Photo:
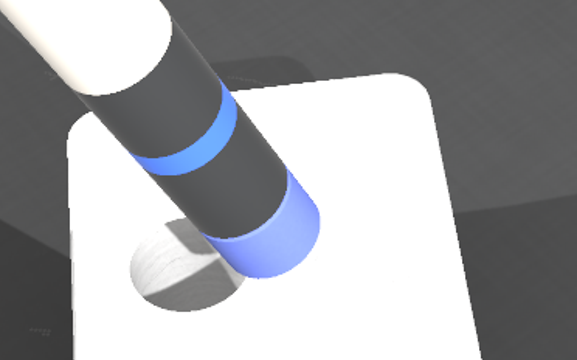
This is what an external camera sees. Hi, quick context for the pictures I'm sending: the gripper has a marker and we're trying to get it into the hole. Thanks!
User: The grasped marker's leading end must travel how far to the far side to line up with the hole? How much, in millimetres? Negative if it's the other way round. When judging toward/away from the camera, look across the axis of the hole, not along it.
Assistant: 5.4
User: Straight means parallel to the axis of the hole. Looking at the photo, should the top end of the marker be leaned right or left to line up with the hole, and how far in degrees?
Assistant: Right, 18.5°
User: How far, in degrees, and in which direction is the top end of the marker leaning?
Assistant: 18.5° to the left
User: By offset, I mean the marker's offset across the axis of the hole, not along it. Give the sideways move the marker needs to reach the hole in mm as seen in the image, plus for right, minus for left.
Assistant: -13.8 mm
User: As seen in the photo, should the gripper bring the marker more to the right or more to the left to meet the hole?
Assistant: It should bring it more to the left.
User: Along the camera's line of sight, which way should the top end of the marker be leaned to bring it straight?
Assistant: Away from the camera
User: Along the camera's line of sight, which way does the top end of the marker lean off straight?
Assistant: Toward the camera
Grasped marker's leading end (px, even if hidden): (274, 236)
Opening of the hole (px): (190, 263)
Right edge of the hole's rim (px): (249, 251)
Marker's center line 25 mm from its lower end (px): (205, 152)
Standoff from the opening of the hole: 9.8 mm
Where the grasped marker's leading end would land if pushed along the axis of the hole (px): (280, 272)
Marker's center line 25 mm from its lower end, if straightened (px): (257, 133)
